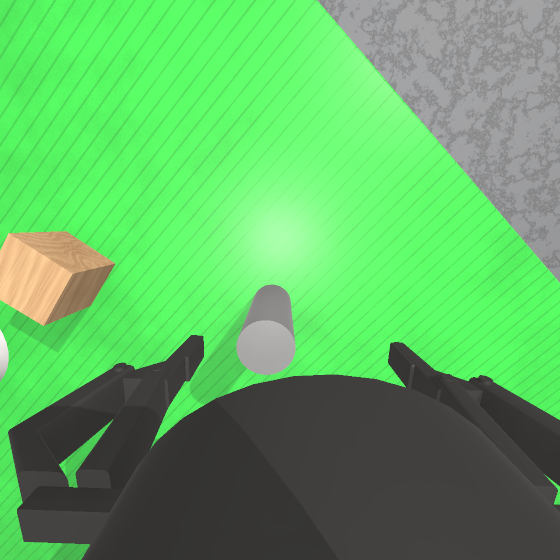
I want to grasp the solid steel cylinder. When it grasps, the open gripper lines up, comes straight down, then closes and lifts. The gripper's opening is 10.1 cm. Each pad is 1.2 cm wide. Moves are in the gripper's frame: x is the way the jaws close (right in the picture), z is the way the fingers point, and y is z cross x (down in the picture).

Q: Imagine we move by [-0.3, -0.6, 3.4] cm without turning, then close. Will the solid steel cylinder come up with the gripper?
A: Yes.

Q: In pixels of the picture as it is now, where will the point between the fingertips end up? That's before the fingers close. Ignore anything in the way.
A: [289, 316]
